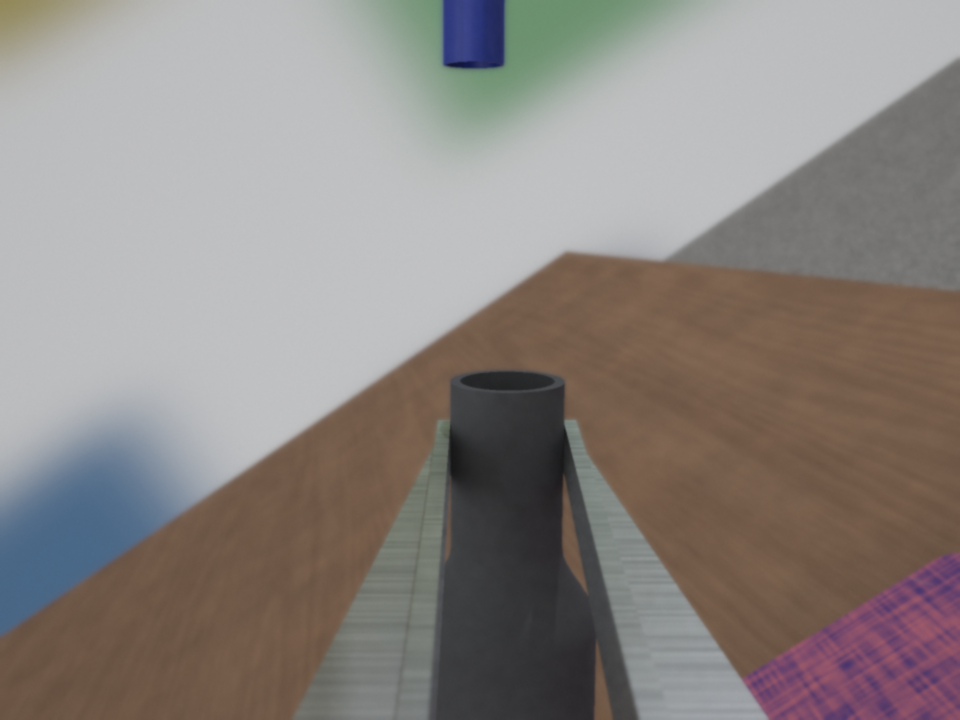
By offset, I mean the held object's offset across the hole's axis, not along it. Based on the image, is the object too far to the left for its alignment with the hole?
Yes
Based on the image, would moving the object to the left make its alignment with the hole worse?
Yes
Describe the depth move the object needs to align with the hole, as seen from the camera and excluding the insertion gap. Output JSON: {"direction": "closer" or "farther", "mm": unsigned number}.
{"direction": "closer", "mm": 1.6}
